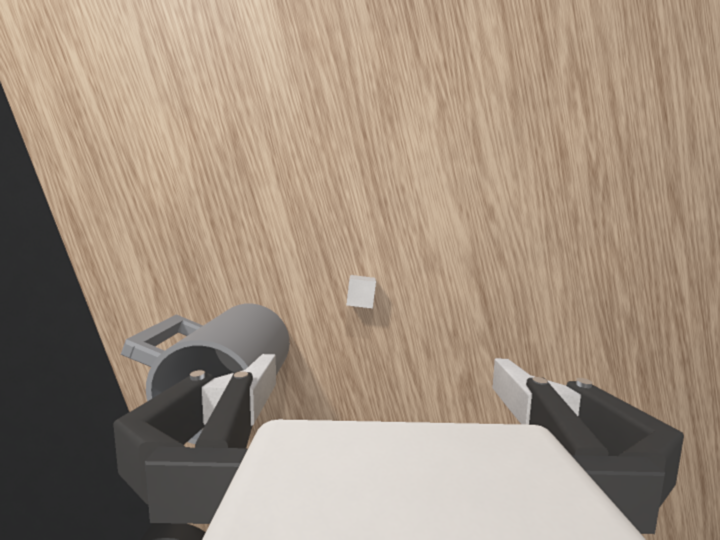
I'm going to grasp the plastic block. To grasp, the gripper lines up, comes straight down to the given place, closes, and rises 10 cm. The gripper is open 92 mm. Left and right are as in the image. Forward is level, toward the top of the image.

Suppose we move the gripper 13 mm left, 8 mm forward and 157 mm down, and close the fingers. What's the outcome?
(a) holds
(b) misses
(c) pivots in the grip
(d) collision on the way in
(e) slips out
a

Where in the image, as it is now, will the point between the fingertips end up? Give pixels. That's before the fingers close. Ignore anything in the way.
(358, 284)

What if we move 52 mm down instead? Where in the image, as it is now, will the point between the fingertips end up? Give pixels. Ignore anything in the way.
(378, 331)

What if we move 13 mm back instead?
(384, 401)

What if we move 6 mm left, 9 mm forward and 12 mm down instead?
(370, 342)

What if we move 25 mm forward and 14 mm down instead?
(383, 305)

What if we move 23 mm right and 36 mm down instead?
(423, 341)

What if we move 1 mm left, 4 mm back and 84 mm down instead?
(374, 321)

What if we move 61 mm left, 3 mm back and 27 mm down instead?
(259, 352)

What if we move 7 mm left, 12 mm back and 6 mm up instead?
(368, 404)
